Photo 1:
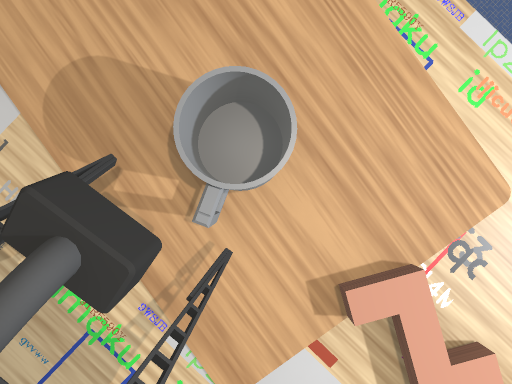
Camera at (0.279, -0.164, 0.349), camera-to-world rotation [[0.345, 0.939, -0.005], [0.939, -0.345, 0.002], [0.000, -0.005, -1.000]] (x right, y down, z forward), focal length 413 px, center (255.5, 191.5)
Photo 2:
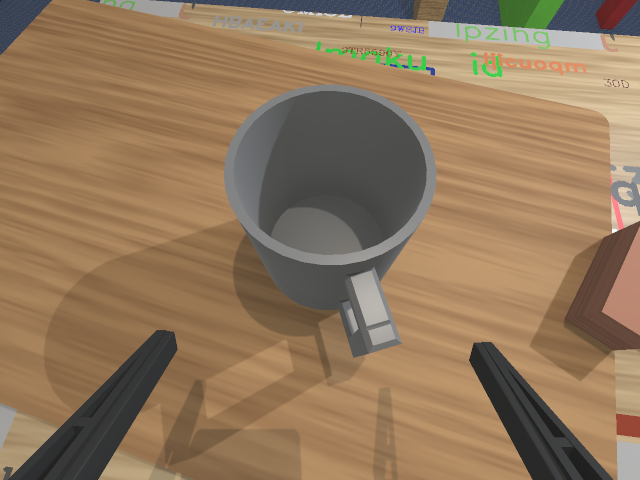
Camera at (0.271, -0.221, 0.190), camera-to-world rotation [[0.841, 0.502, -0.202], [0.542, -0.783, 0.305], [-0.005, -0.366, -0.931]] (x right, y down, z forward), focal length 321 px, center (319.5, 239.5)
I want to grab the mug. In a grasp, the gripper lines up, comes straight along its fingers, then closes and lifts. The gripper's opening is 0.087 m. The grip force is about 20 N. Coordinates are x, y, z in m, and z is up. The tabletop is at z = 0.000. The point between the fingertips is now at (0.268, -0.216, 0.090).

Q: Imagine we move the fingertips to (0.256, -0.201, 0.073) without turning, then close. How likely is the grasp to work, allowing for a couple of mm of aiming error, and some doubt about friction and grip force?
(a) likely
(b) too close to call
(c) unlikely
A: a

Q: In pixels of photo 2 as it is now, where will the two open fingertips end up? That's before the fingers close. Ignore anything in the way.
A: (200, 288) and (438, 296)
